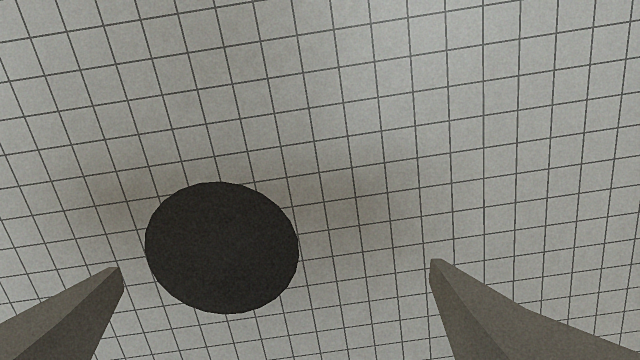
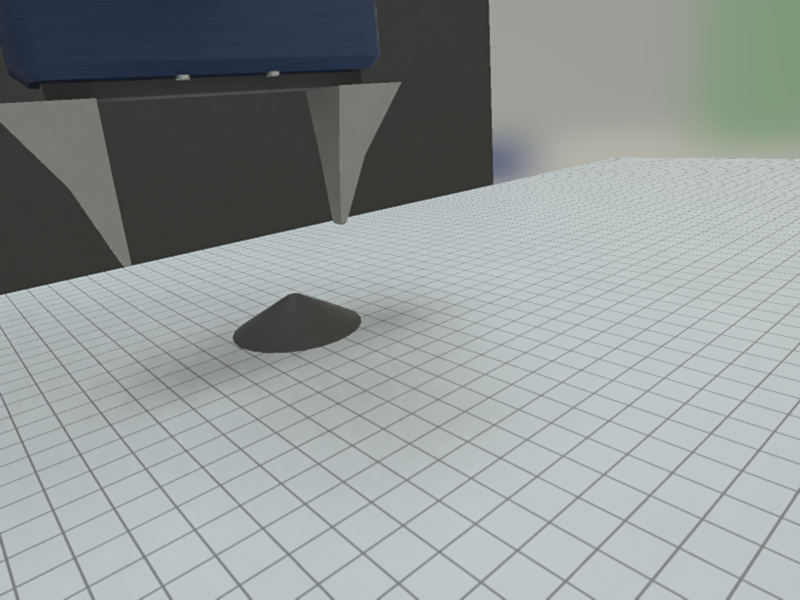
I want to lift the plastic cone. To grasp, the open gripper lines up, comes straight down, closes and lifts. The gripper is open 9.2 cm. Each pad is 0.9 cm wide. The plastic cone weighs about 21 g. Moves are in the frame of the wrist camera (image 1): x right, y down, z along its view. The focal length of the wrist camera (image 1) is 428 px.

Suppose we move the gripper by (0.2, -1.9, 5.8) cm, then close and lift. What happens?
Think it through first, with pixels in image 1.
Open fingertips: (189, 203) and (400, 198)
Their height above the table: -0.6 cm
Way in: a finger hits the plastic cone at (182, 223).
Answer: A finger hits the plastic cone on the way in.

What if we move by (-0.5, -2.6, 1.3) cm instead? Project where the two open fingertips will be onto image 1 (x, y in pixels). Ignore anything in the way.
(125, 189) and (404, 182)
